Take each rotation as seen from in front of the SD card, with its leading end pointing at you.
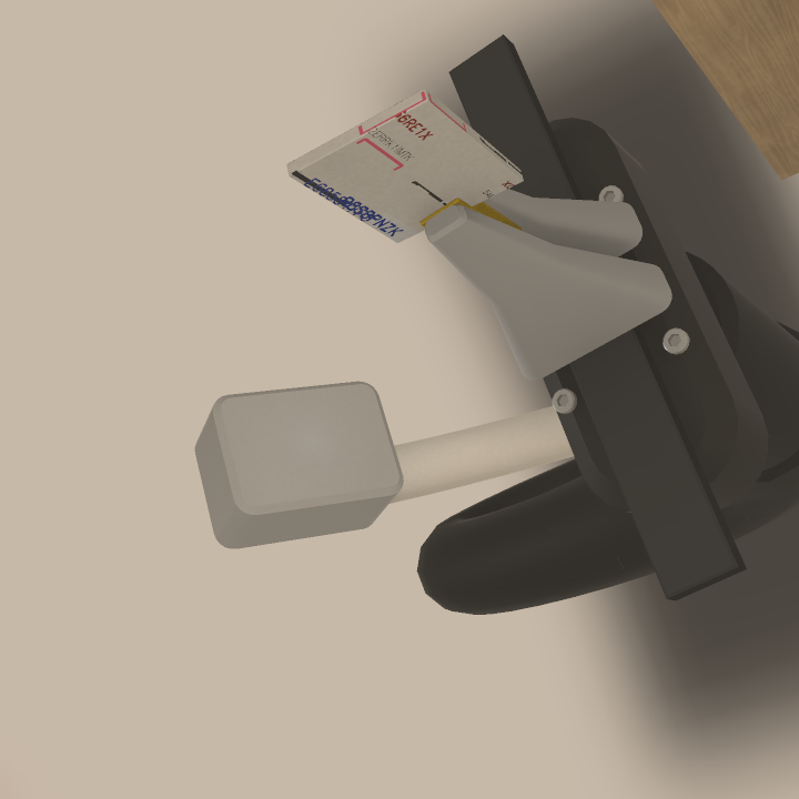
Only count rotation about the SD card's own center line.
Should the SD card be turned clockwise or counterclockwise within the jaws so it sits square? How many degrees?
5° counterclockwise

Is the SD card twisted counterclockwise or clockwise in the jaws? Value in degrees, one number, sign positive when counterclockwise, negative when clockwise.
-5
